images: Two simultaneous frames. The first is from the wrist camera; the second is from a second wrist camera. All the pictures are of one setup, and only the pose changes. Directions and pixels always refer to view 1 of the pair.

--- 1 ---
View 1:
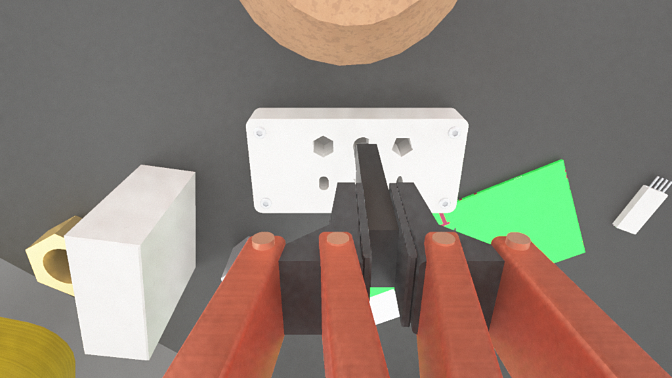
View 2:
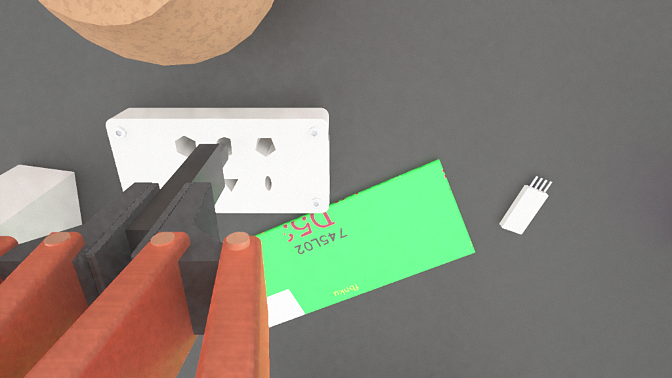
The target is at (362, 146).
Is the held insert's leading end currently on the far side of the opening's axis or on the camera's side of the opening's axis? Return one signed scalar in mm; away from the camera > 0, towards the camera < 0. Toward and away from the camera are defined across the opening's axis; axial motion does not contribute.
0
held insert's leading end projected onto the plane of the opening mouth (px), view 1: (362, 146)
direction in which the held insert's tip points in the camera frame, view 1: [0.00, -0.45, 0.89]
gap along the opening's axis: 5 mm

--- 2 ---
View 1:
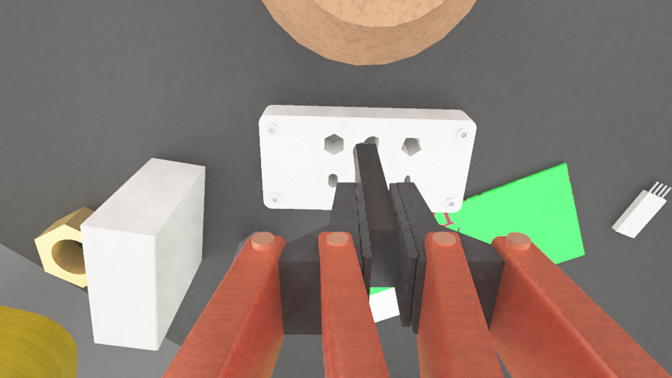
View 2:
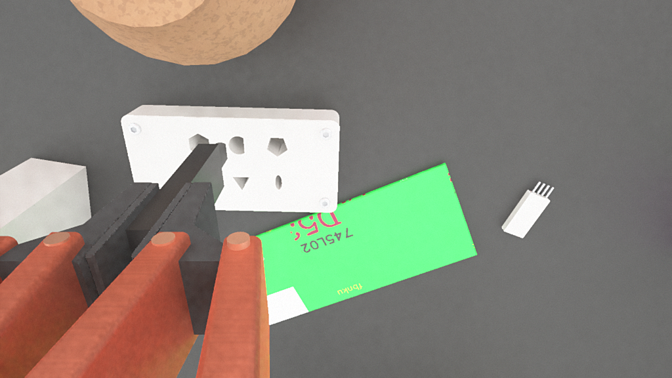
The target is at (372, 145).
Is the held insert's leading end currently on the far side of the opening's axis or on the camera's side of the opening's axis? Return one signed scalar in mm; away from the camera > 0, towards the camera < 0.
-2
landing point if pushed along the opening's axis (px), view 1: (361, 143)
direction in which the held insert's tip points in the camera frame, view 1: [-0.01, -0.45, 0.89]
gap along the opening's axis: 8 mm

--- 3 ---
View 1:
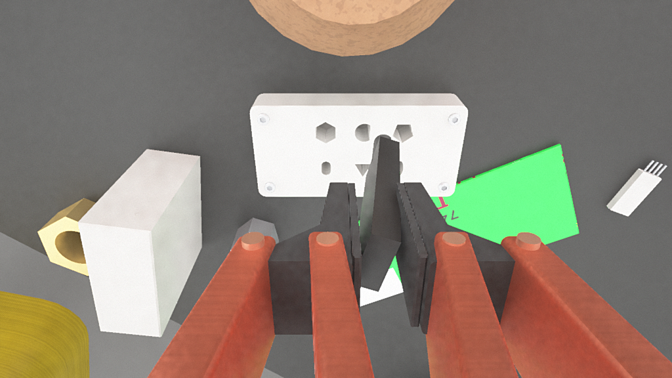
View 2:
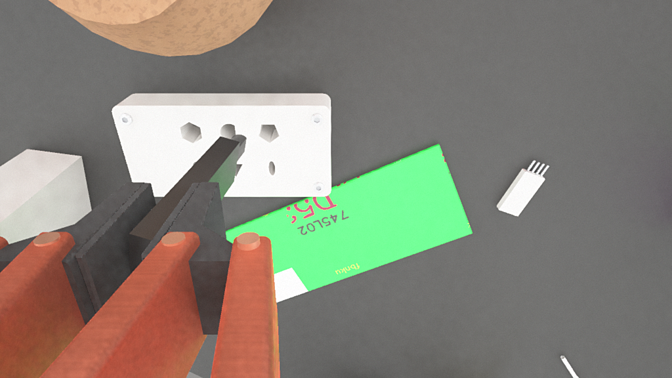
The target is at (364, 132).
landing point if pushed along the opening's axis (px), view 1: (380, 131)
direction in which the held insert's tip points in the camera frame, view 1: [0.13, -0.51, 0.85]
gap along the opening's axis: 11 mm
